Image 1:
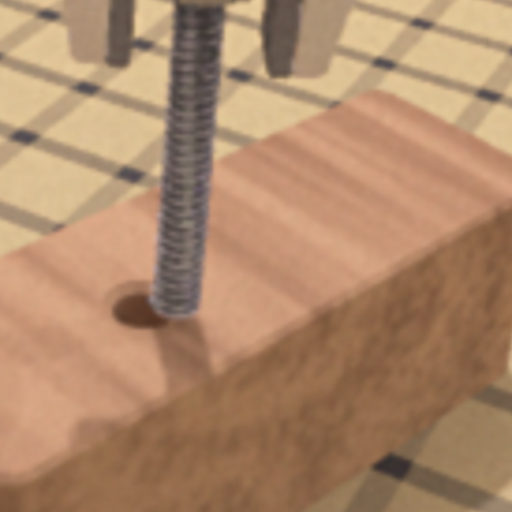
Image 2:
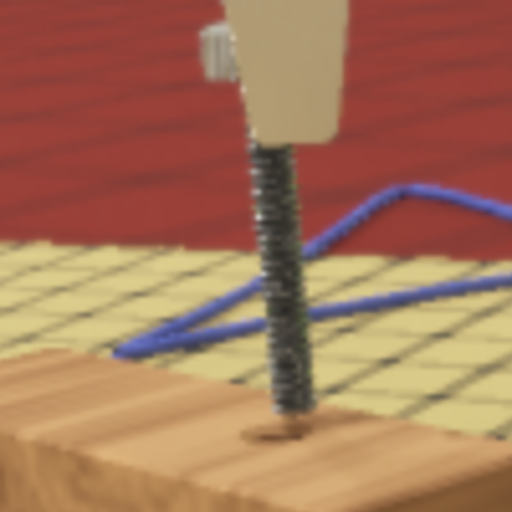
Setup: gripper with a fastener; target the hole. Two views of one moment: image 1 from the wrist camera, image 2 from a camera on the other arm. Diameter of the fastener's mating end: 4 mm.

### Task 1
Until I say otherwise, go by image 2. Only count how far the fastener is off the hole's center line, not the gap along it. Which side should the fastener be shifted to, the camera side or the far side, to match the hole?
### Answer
The camera side, 2.4 mm.
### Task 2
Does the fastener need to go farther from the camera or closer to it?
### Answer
Closer to the camera, by 2.4 mm.
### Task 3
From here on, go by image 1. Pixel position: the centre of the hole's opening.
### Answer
(142, 304)
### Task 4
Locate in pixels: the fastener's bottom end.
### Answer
(175, 305)
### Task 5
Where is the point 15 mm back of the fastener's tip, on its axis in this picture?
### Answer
(189, 139)
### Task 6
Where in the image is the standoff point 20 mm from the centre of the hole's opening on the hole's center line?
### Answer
(161, 83)
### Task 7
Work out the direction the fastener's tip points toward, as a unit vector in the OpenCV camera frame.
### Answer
[-0.06, 0.90, 0.43]
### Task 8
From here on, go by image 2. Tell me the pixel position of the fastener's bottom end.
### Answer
(294, 410)
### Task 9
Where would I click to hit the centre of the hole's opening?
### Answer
(276, 432)
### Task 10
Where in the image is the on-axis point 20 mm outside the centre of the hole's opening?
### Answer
(257, 192)
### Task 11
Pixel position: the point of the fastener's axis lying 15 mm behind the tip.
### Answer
(278, 233)
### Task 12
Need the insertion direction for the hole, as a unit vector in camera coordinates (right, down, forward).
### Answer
[0.08, 0.97, 0.25]
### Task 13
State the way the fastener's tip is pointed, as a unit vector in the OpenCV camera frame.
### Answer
[0.10, 0.96, 0.26]
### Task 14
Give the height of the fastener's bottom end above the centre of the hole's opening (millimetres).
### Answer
1.1
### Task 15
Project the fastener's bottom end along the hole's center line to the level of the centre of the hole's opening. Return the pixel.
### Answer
(295, 423)
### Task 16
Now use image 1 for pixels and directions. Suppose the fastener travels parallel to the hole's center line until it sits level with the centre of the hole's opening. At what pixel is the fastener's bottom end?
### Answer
(174, 317)
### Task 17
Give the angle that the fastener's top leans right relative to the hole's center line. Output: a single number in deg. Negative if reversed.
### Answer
-1
